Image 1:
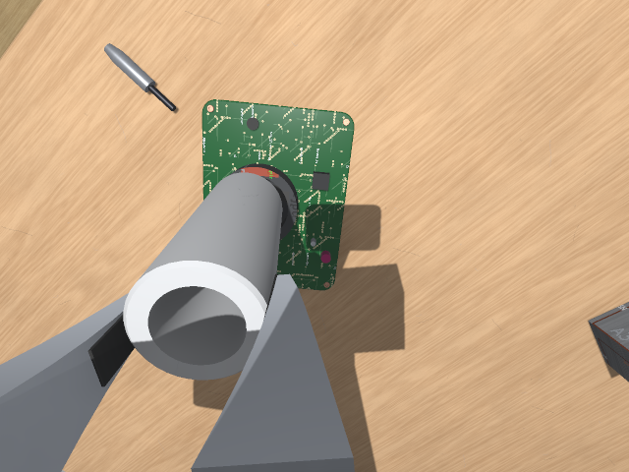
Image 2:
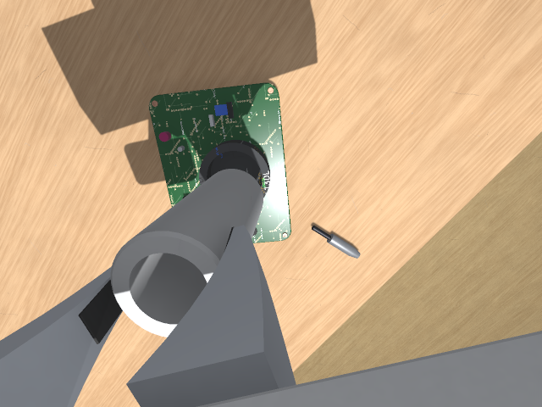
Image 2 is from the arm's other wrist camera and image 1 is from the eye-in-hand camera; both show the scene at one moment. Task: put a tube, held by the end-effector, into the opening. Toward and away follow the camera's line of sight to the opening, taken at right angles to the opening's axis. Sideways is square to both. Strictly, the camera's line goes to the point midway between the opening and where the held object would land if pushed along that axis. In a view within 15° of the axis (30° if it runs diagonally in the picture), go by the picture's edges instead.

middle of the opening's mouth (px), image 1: [255, 208]
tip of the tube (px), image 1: [246, 208]
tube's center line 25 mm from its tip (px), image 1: [239, 225]
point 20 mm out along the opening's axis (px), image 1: [249, 217]
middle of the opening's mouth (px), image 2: [234, 178]
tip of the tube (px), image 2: [233, 198]
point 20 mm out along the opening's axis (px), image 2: [230, 186]
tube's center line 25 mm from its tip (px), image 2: [224, 211]
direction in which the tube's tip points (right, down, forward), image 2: [0.08, -0.29, 0.95]
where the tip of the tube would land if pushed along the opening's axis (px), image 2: [237, 187]
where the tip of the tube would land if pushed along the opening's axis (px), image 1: [254, 197]
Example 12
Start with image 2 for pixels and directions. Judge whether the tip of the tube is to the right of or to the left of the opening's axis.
right
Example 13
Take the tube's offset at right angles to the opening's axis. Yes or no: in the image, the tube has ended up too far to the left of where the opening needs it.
No
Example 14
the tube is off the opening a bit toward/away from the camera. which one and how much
away, 5.2 mm
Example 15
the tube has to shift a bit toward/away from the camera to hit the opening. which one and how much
toward, 5.2 mm
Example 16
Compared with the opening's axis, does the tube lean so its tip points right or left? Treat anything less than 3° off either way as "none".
right
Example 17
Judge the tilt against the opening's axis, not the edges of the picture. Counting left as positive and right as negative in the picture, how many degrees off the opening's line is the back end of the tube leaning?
5°
